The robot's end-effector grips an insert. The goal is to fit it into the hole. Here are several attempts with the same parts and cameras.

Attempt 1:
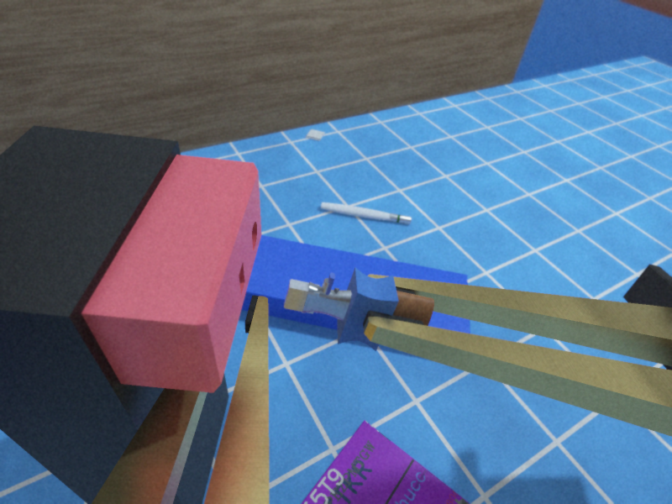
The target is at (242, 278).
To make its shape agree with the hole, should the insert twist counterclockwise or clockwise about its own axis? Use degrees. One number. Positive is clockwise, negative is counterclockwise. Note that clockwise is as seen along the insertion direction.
-13
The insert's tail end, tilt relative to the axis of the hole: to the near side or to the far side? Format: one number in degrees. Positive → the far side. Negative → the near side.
8
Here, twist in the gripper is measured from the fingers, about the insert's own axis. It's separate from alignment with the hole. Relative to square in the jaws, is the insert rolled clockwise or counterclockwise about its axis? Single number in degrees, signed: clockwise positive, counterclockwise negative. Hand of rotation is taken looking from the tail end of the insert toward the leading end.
0
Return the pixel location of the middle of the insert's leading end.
(287, 293)

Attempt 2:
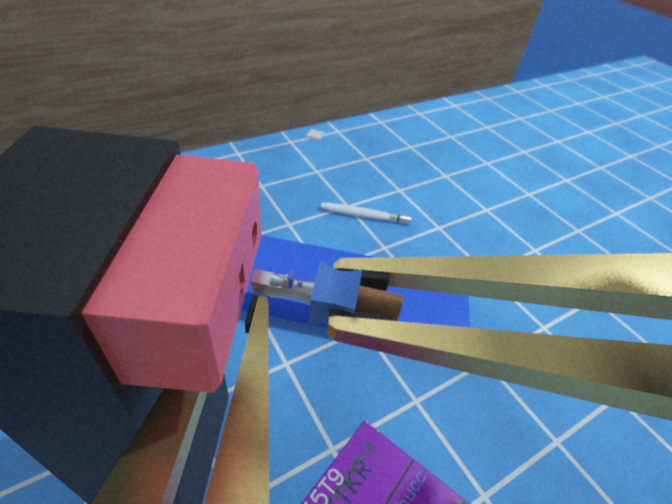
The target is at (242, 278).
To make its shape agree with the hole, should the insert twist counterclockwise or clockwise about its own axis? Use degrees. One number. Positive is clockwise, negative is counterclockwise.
16
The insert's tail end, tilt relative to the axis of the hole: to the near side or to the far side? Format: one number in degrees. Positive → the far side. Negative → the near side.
-2
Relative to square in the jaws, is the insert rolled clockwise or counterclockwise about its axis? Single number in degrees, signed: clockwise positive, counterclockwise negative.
-16
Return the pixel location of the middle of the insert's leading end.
(253, 280)

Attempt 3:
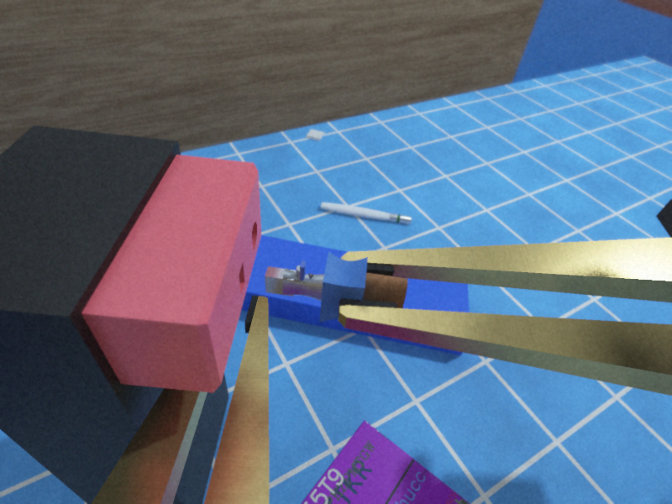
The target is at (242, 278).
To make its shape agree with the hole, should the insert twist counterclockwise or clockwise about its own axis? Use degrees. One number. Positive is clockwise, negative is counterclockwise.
1
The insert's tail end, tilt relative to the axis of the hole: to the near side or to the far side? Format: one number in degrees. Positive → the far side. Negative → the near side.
-3
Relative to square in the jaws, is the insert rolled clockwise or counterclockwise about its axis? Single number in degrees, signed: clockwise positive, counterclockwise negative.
3
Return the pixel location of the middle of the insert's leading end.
(266, 279)

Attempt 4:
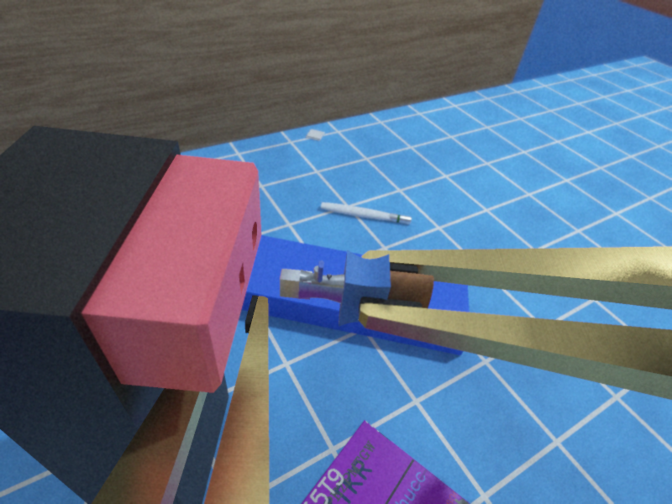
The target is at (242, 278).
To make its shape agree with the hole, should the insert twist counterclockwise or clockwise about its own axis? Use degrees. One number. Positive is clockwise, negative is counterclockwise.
0
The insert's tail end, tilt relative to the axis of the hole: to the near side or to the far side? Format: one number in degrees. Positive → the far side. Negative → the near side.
0
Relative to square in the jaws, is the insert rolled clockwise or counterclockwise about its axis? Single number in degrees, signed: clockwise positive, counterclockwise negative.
0
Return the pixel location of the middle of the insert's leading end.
(280, 282)

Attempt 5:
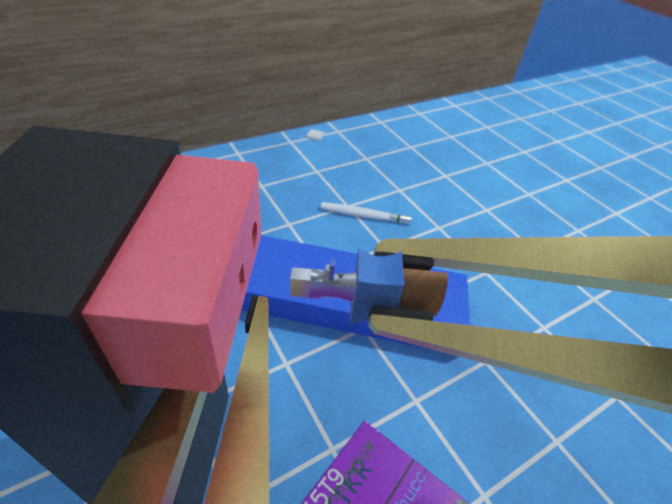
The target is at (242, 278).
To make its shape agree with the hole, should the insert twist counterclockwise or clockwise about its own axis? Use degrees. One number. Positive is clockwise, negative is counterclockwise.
1
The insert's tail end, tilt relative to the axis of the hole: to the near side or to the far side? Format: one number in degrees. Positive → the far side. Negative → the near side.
0
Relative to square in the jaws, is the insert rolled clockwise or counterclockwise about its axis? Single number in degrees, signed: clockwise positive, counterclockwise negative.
22
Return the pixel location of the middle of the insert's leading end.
(290, 282)

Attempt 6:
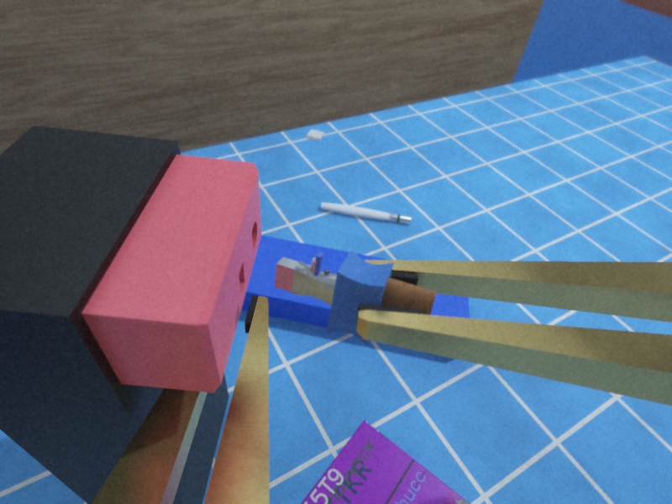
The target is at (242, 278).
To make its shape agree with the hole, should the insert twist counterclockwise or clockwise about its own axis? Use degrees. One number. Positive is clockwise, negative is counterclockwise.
-14
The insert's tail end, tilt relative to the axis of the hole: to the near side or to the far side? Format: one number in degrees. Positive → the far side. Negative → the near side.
-12
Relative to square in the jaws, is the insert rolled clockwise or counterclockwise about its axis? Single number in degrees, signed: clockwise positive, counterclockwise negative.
0
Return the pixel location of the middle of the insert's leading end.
(278, 271)
